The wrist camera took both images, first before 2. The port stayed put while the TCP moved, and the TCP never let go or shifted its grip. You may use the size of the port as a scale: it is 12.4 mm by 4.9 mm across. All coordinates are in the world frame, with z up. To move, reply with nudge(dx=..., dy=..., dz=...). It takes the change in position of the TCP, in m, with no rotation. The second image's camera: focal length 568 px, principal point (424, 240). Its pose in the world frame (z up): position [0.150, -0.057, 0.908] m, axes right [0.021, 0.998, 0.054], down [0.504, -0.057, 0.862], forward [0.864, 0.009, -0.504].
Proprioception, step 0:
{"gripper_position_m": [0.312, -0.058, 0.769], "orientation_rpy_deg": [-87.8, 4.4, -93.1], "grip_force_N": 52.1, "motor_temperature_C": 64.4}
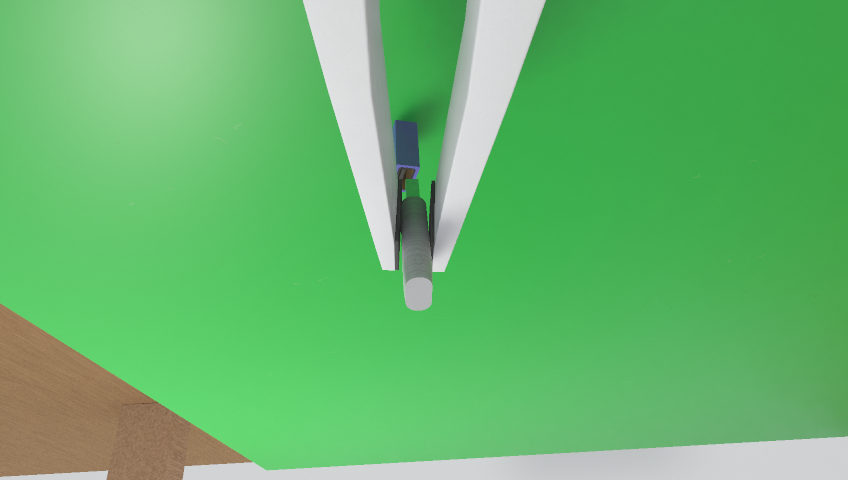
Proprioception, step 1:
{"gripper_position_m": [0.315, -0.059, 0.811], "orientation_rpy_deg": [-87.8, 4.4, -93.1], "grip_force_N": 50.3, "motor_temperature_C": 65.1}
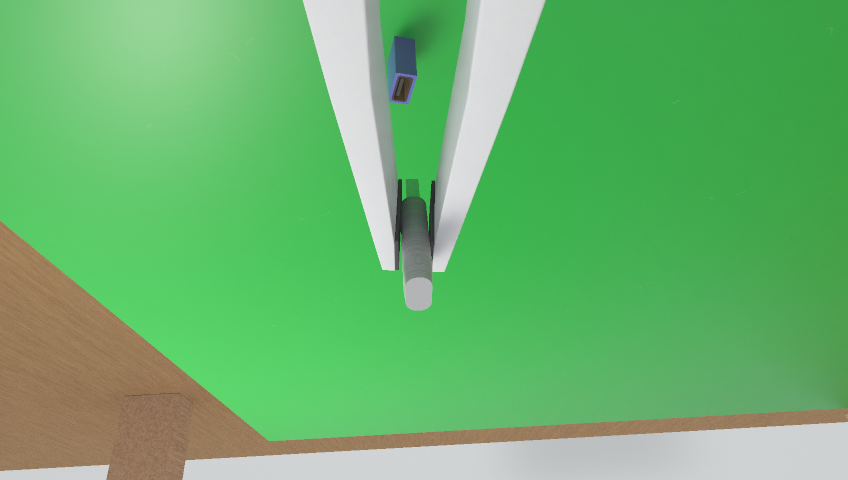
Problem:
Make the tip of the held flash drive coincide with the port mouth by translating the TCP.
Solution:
nudge(dx=0.003, dy=-0.002, dz=-0.054)

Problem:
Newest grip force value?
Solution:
50.3 N

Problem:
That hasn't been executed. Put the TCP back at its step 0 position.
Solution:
nudge(dx=-0.003, dy=0.001, dz=-0.042)
